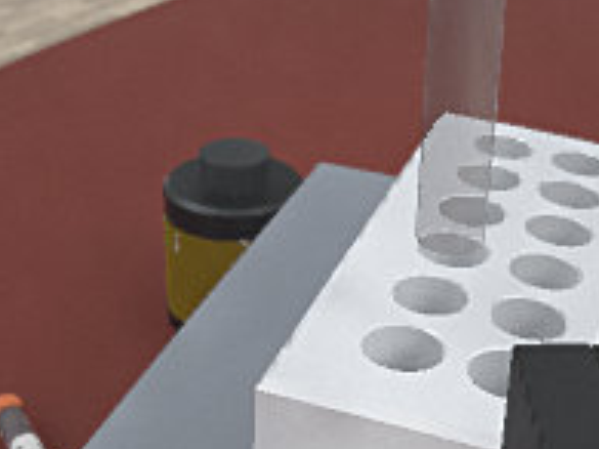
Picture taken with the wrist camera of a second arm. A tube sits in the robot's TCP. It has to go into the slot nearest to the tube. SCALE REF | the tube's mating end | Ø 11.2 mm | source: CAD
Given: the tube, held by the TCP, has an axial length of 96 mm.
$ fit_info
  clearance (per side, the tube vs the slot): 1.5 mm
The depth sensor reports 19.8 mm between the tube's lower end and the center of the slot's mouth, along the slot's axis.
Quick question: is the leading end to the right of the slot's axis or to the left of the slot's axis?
right

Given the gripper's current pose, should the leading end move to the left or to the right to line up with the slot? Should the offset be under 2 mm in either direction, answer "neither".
left

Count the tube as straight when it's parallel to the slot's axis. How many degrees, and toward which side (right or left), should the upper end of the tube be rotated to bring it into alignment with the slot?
1.7° to the right

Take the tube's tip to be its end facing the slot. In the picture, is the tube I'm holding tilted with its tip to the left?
No

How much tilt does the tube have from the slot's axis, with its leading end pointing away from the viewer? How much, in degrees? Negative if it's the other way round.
-6.6

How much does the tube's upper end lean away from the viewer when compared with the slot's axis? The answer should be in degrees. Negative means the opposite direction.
6.6

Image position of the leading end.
(449, 243)

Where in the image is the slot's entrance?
(403, 345)

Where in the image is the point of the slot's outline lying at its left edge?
(361, 340)

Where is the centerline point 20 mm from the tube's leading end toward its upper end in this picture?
(458, 124)

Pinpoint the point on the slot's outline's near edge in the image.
(399, 369)

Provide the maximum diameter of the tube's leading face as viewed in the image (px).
62

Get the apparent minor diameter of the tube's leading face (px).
23

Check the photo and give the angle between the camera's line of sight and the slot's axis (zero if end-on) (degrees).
56.2

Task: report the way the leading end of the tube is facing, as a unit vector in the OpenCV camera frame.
[0.01, 0.82, 0.57]

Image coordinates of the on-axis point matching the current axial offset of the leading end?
(414, 243)

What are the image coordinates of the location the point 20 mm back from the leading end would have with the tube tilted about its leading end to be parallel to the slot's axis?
(462, 129)

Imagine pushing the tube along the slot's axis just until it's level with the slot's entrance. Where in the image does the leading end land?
(436, 345)
